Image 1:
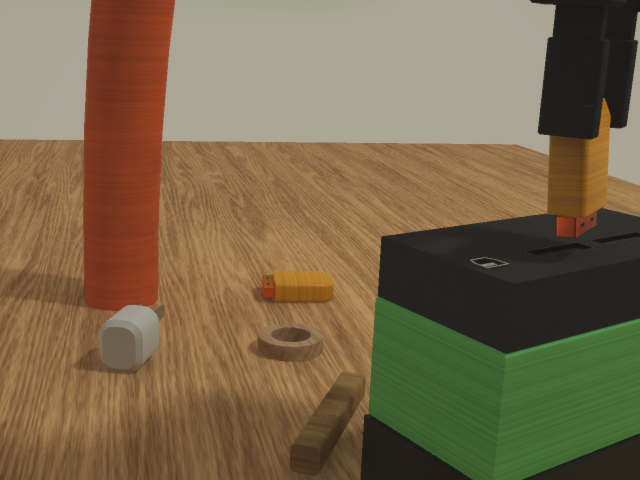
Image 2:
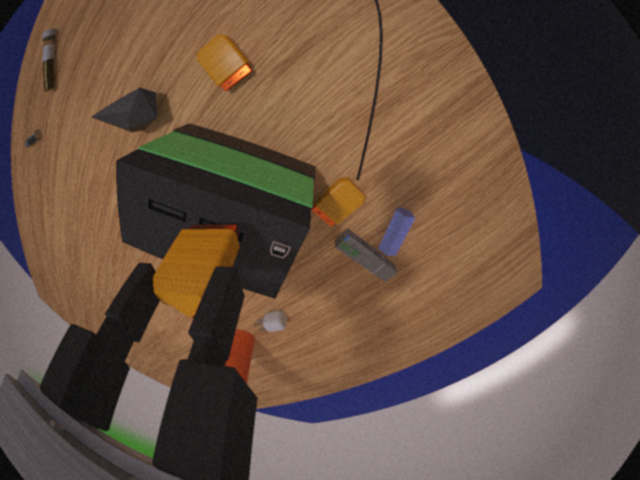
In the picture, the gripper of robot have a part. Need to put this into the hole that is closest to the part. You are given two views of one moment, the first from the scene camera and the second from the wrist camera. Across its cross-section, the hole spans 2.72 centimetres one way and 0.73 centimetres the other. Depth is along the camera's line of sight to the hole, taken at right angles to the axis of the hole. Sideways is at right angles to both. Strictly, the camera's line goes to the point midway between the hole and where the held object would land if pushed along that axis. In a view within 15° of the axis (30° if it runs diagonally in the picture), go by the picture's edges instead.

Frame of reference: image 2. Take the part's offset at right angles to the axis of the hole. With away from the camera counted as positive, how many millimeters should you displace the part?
4.2 mm

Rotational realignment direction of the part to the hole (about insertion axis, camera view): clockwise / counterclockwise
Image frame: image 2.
clockwise

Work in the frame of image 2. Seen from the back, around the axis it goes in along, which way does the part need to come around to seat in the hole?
Clockwise

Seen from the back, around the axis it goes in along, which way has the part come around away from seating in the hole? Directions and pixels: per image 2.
Counterclockwise

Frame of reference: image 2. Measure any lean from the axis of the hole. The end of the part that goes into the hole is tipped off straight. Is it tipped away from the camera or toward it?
toward

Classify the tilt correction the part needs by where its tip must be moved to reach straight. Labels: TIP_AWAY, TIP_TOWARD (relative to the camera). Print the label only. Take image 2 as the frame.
TIP_AWAY

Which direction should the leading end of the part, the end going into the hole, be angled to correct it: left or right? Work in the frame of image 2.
right

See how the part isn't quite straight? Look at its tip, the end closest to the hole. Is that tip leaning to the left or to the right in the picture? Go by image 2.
Left

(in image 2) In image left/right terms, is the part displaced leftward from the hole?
Yes

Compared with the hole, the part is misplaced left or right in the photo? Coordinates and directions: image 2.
Left
